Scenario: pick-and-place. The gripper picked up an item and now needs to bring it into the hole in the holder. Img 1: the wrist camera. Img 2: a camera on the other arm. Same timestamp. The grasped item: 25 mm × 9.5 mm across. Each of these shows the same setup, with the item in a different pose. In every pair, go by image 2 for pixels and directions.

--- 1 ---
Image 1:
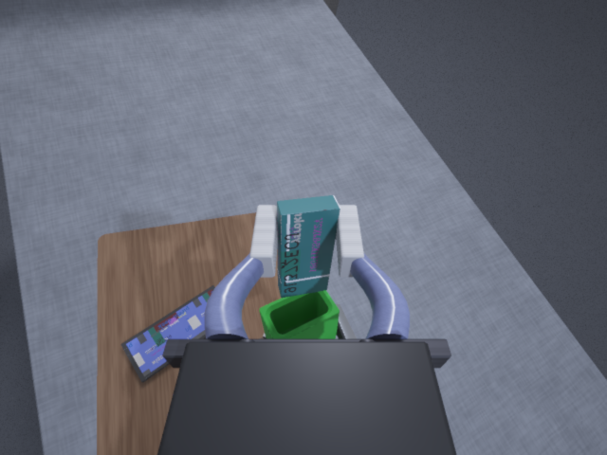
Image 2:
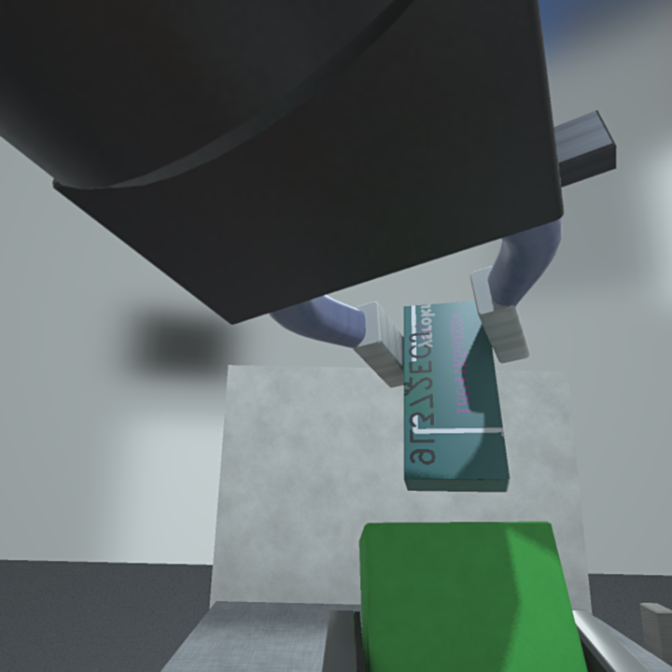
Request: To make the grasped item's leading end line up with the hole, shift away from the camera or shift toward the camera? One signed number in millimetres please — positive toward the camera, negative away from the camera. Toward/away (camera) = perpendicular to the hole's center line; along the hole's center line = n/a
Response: 6.7
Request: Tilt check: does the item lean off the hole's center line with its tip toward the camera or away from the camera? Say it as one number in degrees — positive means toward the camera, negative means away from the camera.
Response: 4.2

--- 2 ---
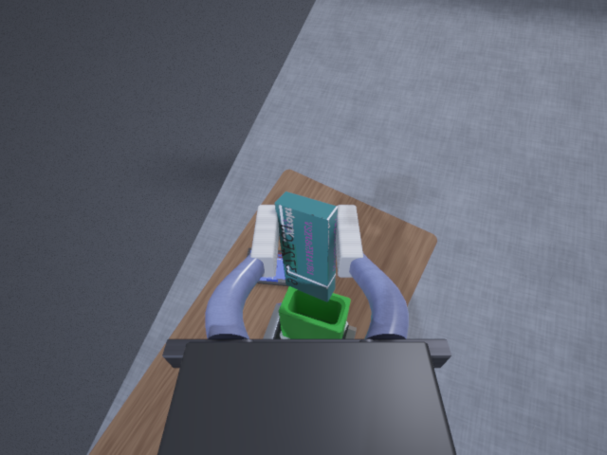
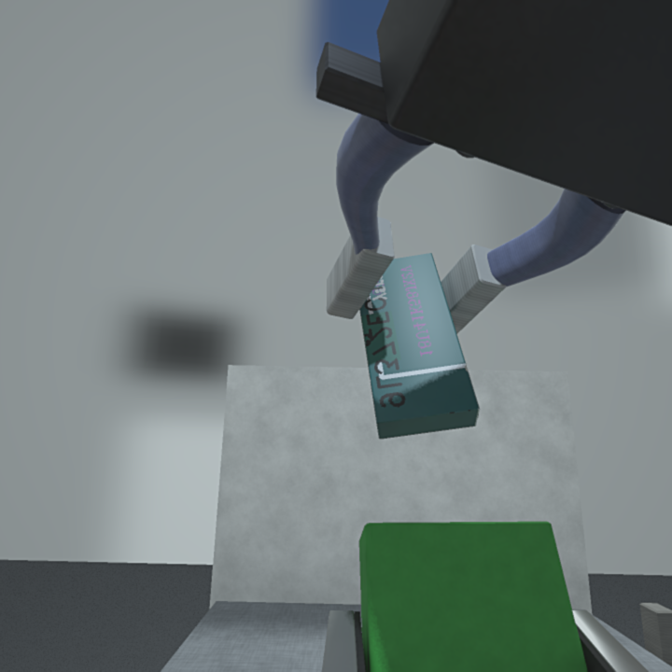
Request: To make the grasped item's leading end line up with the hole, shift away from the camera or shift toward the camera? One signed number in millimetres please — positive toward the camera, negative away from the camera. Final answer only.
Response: -3.1
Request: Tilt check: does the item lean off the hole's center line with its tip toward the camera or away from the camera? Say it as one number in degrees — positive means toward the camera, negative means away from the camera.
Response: 4.4

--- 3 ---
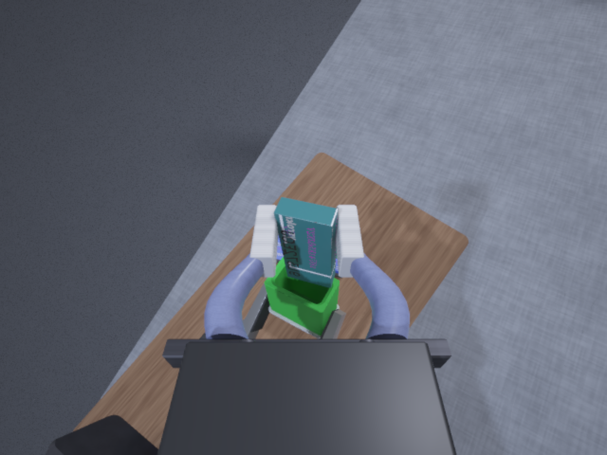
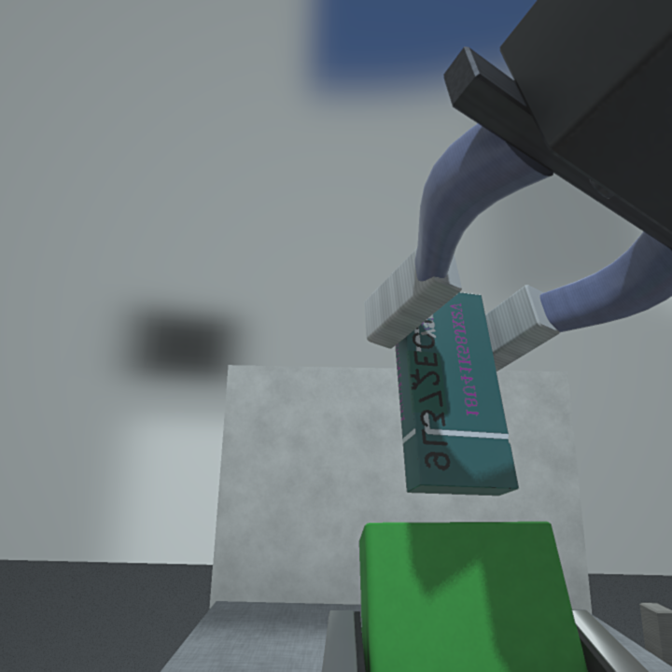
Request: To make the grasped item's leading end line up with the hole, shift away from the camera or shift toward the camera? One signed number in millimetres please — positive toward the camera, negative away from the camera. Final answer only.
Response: 3.2
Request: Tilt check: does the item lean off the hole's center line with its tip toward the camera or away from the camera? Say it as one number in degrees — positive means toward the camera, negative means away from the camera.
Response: -3.2

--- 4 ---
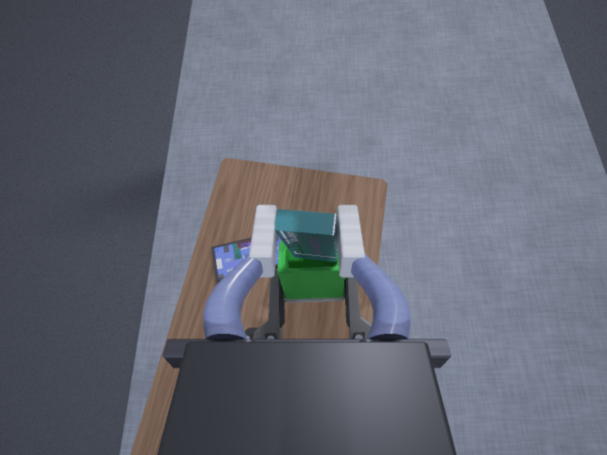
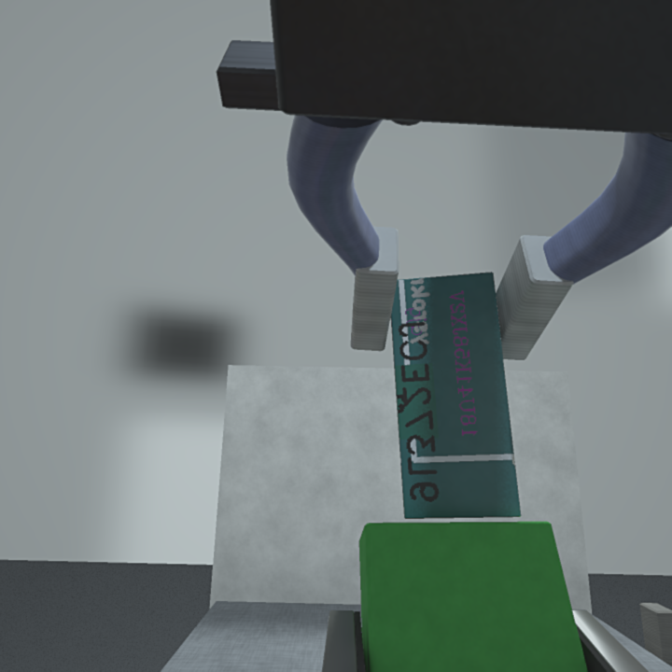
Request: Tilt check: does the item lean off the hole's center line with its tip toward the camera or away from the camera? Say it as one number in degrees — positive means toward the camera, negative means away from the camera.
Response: -21.2
